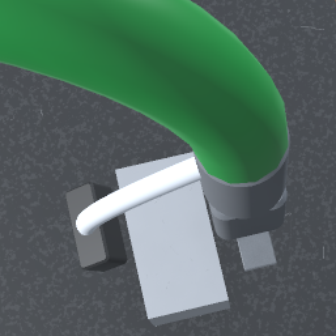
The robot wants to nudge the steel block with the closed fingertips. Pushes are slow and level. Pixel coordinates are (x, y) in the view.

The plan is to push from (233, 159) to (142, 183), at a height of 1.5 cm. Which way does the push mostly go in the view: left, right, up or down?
left

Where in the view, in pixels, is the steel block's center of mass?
(173, 240)

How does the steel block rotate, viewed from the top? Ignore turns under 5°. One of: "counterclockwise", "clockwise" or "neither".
counterclockwise
